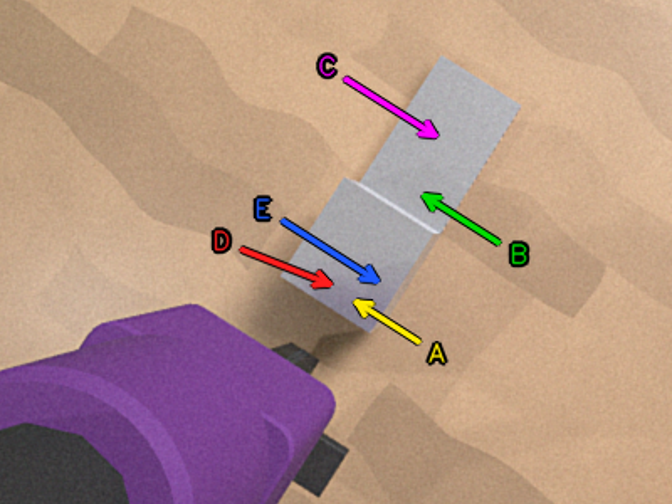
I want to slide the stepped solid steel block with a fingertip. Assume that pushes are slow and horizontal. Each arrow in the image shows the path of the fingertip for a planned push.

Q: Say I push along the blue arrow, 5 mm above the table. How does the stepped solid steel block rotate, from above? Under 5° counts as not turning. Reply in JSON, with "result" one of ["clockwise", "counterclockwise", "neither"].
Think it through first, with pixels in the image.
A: The push goes from (283, 221) to (376, 280).
In the image, it goes mostly right.
The center of mass is at (385, 226).
The push's line passes below the center of mass.
Pushing right, below the center of mass, turns it counterclockwise.
Answer: {"result": "counterclockwise"}
